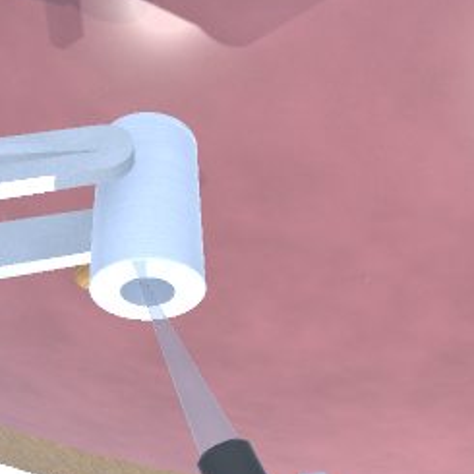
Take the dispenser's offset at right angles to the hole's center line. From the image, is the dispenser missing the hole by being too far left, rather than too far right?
Yes
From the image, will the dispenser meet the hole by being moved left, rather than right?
No
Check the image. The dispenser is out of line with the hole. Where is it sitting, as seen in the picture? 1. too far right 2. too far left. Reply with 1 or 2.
2
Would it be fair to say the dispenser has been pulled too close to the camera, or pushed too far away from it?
pulled
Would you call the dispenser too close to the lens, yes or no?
Yes
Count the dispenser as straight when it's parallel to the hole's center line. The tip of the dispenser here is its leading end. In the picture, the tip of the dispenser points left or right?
left
